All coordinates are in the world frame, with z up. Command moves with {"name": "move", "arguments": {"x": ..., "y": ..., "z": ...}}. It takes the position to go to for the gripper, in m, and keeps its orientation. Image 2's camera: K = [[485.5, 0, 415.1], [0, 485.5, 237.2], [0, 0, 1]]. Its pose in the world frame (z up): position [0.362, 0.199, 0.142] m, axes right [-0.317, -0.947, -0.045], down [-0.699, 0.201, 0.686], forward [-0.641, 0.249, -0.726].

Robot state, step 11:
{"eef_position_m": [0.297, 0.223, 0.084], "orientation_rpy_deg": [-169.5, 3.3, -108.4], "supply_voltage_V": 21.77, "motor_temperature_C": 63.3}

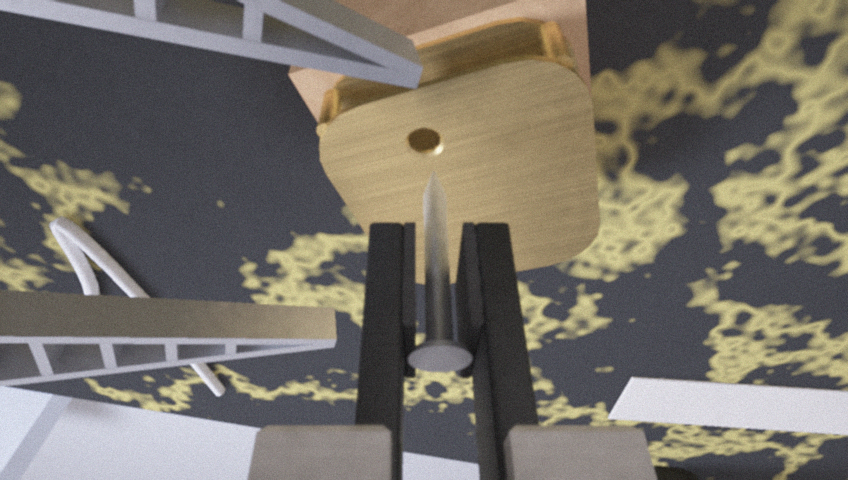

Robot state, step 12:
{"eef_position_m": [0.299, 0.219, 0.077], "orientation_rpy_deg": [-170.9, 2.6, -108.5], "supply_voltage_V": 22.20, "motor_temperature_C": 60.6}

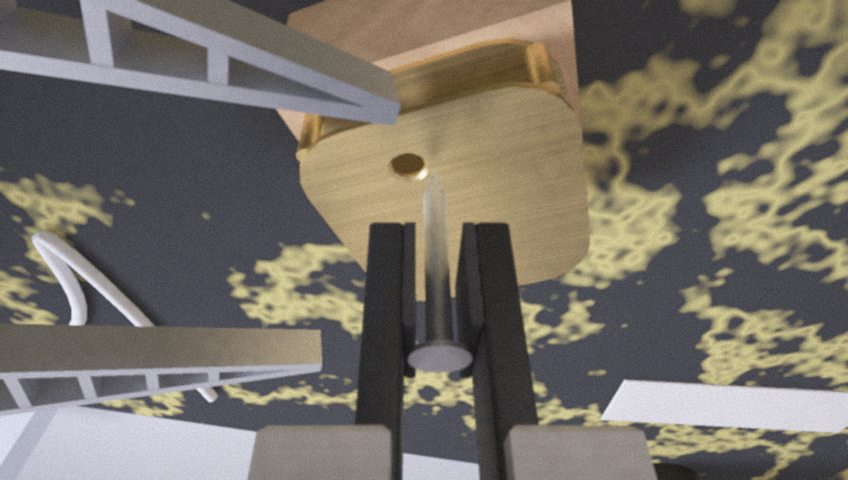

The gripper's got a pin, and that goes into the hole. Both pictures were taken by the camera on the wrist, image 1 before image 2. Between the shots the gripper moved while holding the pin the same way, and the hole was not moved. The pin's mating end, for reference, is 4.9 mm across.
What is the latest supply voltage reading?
22.20 V

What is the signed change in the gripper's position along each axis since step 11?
[0.002, -0.004, -0.007]
